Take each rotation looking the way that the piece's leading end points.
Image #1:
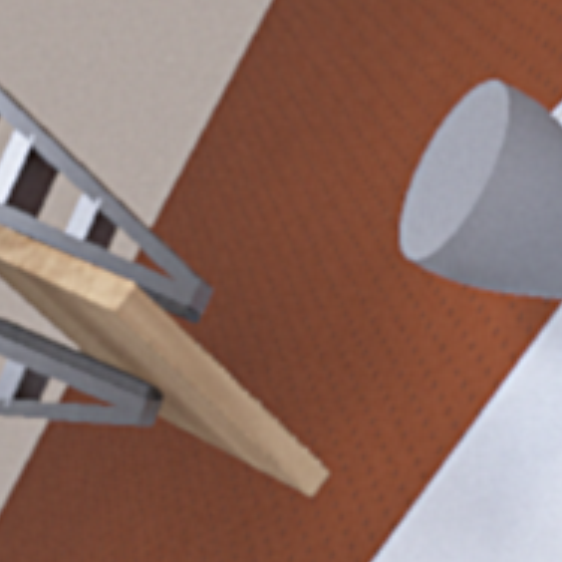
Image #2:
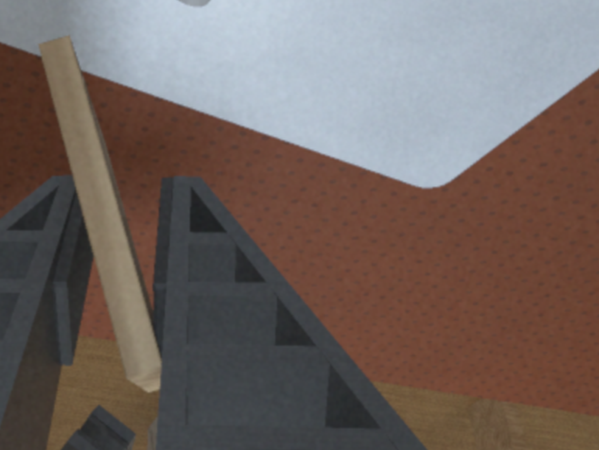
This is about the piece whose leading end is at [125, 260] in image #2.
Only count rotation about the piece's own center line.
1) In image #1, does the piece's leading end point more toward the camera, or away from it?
Toward
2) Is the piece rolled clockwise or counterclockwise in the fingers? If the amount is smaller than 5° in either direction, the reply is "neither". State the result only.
Counterclockwise
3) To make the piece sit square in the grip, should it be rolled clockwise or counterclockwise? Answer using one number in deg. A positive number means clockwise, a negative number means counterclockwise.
18
